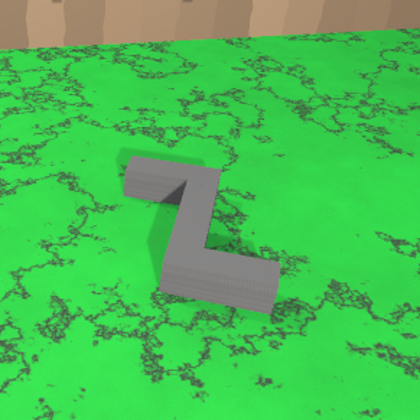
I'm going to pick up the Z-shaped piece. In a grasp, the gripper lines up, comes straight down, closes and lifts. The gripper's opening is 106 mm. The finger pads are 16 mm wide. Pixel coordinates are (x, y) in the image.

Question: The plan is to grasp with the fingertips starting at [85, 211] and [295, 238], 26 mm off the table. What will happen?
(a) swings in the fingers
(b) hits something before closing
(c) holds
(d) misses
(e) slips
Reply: d
